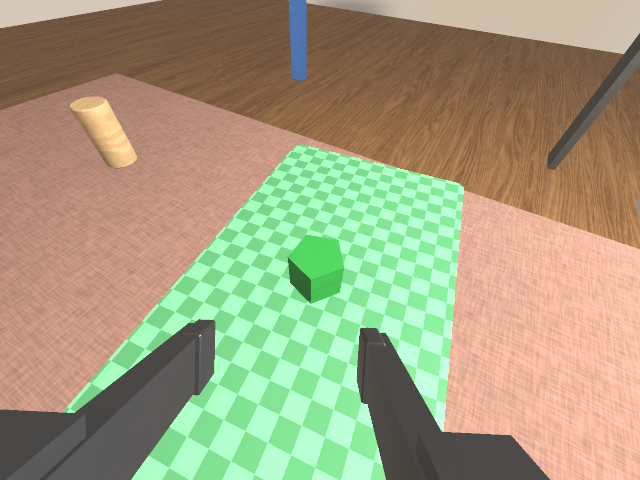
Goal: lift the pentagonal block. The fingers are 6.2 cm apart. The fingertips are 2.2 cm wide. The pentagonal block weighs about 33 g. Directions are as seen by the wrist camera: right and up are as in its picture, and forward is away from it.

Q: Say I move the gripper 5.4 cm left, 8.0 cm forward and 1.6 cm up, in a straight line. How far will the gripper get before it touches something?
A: All the way

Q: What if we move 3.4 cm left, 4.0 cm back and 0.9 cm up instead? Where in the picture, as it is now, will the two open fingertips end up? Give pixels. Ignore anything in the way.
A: [45, 371] and [259, 382]
